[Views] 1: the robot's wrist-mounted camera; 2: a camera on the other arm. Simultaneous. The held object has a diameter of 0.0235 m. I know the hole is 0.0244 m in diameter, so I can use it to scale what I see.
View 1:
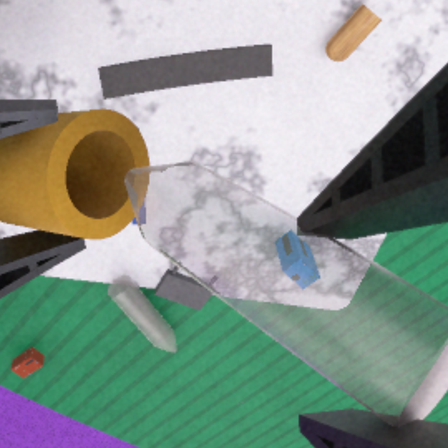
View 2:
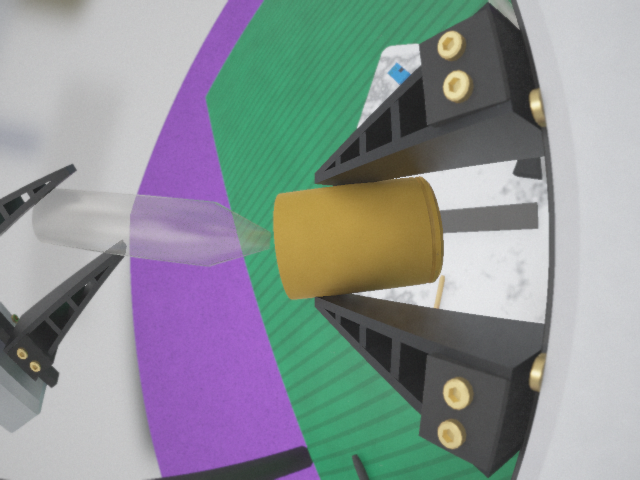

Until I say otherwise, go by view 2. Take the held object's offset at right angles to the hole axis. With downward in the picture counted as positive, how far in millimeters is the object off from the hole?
-2.8 mm
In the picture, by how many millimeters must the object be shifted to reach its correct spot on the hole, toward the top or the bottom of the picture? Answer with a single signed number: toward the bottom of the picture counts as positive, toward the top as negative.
+2.8 mm
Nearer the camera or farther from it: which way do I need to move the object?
Nearer the camera.
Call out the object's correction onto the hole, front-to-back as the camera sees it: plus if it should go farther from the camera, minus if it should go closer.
-5.1 mm
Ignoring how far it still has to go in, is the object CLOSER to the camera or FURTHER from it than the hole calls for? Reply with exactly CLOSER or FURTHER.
FURTHER
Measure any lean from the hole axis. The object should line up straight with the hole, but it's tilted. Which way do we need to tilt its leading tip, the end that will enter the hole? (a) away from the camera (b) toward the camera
b
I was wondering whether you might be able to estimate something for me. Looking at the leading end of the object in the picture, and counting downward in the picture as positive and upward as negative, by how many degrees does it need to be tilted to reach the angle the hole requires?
-13°
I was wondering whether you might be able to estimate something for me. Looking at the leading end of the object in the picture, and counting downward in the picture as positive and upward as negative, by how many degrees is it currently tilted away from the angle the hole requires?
+13°
